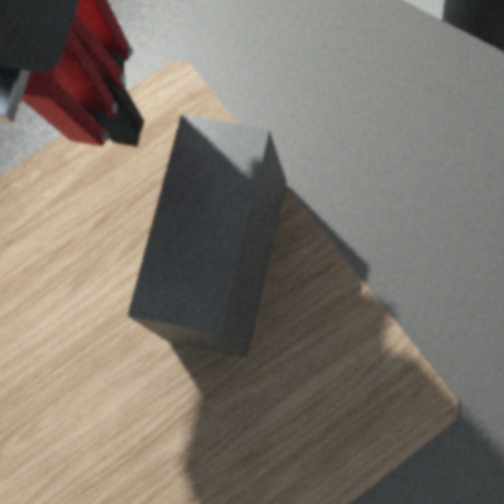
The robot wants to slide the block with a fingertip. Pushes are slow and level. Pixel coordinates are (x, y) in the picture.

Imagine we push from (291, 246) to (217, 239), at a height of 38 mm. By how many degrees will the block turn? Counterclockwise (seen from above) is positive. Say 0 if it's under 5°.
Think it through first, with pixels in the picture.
In the picture, it goes mostly left.
The center of mass is at (215, 242).
The push's line passes through the center of mass.
Pushing left, through the center of mass, slides it with almost no turn.
Answer: 0
